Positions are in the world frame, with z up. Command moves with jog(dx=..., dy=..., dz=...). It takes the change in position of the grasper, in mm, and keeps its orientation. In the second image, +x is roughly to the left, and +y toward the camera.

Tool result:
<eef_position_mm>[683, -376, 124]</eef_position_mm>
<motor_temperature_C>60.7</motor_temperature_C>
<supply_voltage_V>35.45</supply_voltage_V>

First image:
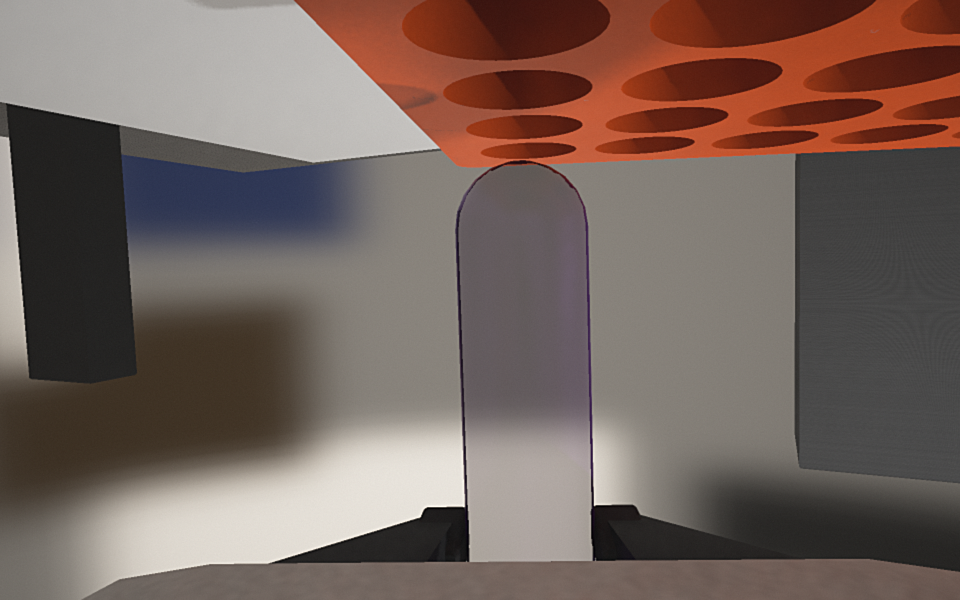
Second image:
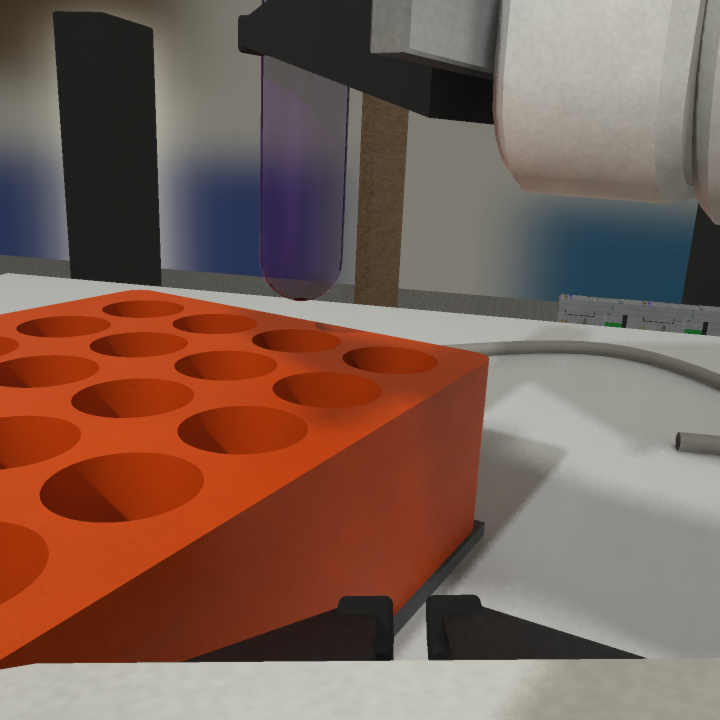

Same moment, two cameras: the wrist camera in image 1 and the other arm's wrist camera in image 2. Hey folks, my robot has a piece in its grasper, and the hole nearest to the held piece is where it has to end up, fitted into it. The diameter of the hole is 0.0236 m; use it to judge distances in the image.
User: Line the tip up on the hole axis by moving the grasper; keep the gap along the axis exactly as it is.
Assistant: jog(dx=1, dy=0, dz=0)

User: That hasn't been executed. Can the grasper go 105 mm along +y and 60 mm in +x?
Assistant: jog(dx=60, dy=105, dz=0)
